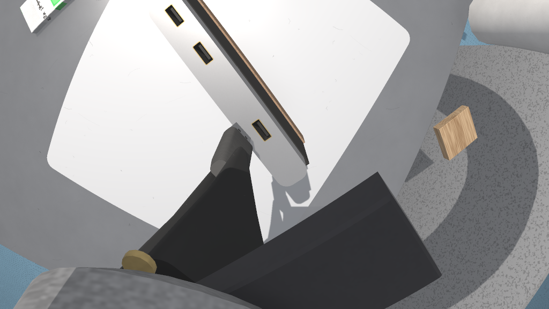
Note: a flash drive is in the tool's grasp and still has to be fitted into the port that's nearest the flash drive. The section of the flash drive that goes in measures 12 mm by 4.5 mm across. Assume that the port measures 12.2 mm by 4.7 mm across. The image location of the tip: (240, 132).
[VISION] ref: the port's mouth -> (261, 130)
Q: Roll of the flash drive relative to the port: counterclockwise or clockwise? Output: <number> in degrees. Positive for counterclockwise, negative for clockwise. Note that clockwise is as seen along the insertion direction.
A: +4
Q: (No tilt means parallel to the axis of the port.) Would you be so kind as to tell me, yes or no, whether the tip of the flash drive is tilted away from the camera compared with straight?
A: No
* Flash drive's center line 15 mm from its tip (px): (237, 143)
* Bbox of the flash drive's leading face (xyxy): [230, 121, 251, 143]
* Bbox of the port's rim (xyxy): [251, 119, 271, 141]
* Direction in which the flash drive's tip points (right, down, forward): [0.00, -0.43, 0.90]
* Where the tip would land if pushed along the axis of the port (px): (241, 129)
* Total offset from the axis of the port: 11.0 mm
